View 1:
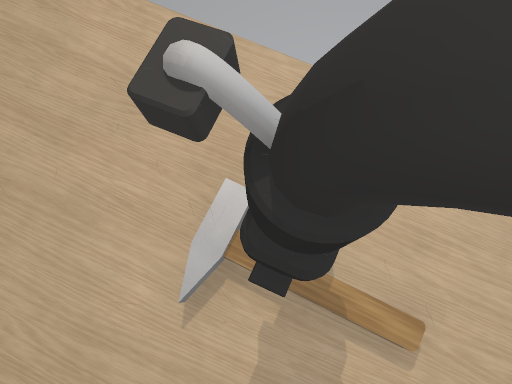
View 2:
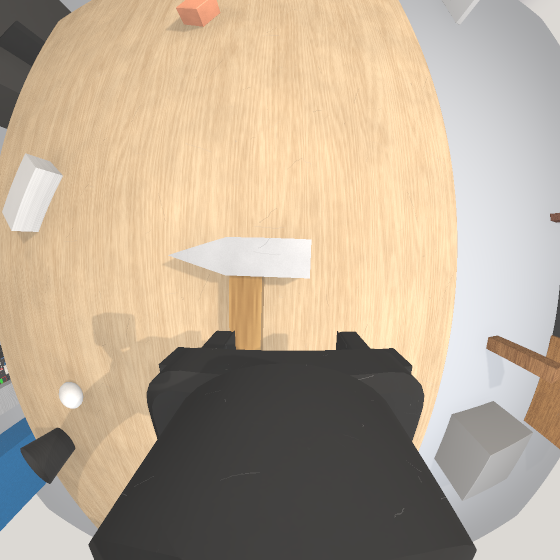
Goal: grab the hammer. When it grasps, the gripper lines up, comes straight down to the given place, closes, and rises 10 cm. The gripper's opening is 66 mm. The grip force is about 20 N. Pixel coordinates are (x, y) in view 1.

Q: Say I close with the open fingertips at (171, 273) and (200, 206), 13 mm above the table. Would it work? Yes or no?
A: No
